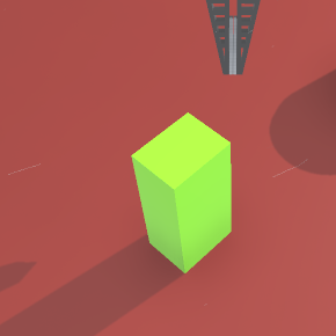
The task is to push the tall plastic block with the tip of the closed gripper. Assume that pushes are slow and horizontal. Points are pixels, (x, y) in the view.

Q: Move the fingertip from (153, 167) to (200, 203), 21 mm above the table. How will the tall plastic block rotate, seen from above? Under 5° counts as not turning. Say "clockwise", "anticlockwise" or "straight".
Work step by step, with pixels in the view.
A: In the view, it goes mostly right.
The center of mass is at (186, 197). Projected to the push's height, it's at (188, 219).
The push's line passes above the center of mass.
Pushing right, above the center of mass, turns it clockwise.
Answer: clockwise
